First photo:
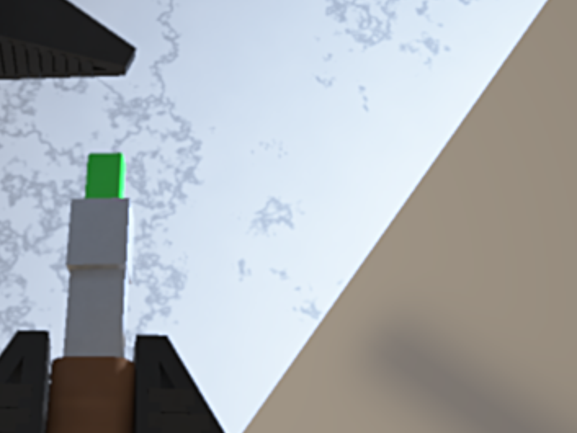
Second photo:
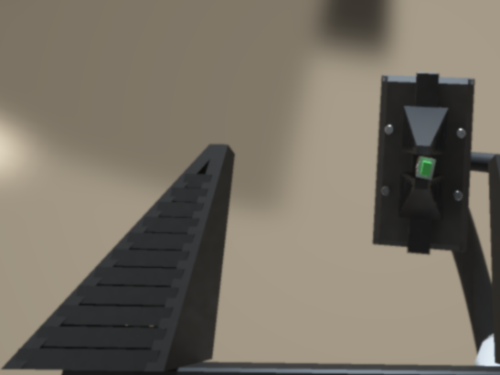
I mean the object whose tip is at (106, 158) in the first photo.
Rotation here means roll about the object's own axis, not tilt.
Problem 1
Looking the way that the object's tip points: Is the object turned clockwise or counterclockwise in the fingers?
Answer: Counterclockwise
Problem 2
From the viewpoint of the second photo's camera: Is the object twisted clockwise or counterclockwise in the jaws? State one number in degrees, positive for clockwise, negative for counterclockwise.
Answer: 9
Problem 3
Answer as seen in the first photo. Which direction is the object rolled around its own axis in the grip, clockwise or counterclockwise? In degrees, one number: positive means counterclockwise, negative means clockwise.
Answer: 9
